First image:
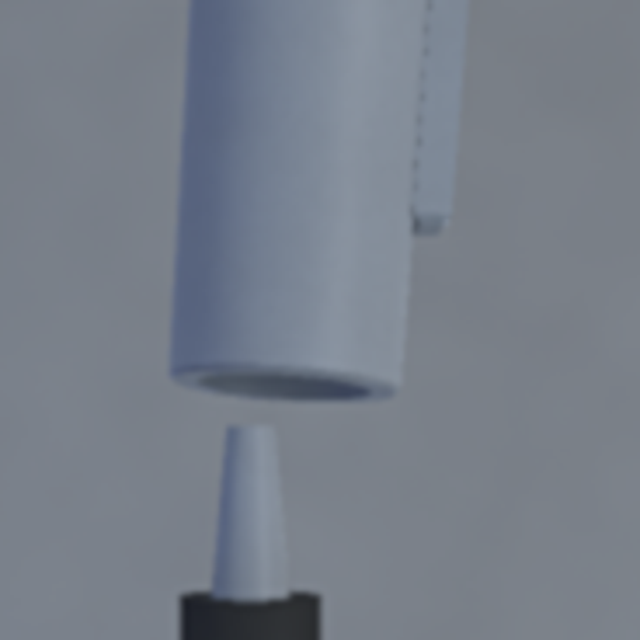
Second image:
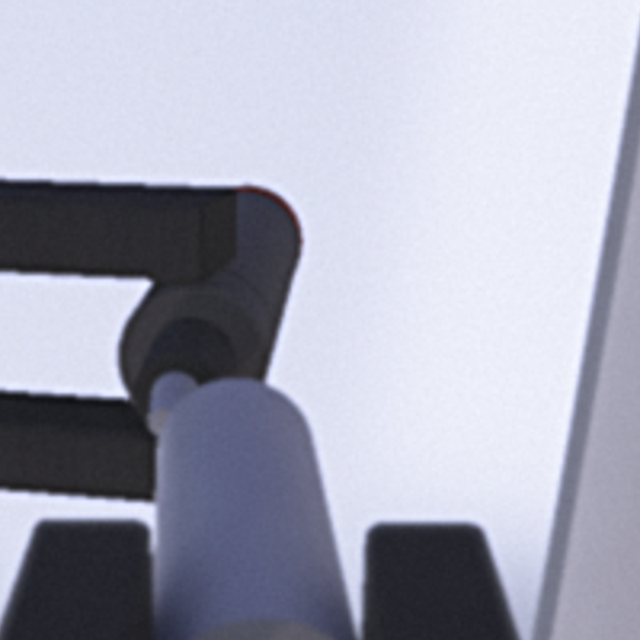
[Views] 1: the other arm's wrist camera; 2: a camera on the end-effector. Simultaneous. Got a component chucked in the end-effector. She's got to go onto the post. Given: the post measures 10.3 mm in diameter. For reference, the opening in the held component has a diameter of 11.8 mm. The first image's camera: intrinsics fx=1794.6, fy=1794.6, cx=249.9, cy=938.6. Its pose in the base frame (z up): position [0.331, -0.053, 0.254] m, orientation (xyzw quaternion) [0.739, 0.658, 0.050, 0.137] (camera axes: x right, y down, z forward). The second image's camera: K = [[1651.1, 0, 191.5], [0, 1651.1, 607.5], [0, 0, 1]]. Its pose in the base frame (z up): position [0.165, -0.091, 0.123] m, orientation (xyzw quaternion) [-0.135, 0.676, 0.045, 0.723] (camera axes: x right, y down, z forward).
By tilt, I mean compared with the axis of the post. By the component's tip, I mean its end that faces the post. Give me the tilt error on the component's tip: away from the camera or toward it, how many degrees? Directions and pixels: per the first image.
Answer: Toward the camera, 7°

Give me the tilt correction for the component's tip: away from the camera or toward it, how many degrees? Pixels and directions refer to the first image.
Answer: Away from the camera, 7°

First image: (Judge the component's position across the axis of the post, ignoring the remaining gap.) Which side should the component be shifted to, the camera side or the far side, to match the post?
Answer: The camera side, 7.5 mm.

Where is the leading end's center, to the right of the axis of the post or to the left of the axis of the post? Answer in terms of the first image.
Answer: right

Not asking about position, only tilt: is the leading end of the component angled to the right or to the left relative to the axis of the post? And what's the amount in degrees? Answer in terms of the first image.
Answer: left, 4 deg

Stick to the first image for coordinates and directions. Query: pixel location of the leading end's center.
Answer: (283, 387)

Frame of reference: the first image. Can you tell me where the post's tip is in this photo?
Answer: (250, 425)

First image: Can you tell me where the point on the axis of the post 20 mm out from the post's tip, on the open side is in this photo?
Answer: (250, 80)

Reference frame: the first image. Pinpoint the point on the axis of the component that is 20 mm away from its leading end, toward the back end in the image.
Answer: (305, 70)

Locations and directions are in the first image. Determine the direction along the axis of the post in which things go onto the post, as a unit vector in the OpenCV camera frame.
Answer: [0.00, 0.96, 0.28]

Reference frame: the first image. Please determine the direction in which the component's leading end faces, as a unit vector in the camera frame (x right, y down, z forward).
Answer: [-0.07, 0.98, 0.17]

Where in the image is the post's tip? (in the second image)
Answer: (163, 422)

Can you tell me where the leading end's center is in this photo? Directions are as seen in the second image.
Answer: (236, 453)

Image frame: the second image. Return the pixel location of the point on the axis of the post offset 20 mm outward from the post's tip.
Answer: (136, 482)

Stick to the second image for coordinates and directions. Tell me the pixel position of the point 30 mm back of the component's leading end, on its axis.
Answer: (247, 579)

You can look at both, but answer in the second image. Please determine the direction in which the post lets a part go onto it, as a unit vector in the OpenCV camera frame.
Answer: [0.11, -0.37, 0.92]

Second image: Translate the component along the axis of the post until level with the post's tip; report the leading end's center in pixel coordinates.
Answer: (238, 446)

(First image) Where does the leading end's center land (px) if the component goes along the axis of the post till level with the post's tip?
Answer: (283, 424)
